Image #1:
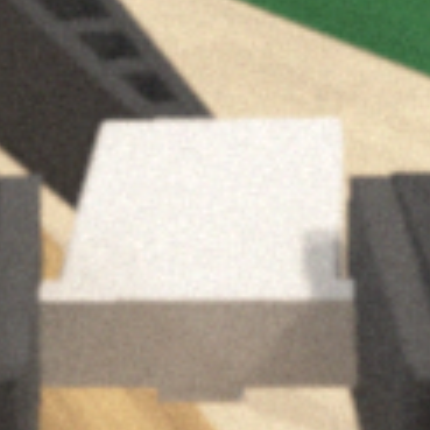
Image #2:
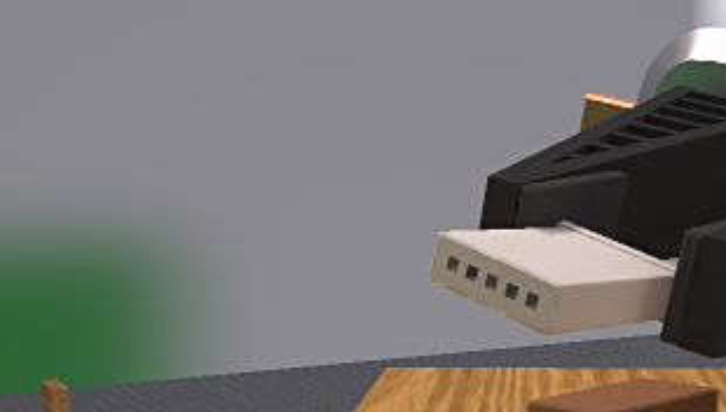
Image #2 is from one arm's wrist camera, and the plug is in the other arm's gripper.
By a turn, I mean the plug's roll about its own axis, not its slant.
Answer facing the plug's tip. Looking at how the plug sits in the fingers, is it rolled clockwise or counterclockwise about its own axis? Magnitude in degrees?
Clockwise, 4°

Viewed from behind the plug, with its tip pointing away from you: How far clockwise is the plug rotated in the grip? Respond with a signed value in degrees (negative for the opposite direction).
-4

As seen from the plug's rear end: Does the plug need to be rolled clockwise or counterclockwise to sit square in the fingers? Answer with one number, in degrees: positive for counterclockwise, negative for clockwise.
-4

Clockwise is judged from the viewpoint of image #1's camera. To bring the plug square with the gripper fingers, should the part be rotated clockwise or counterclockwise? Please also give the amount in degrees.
Clockwise, 4°
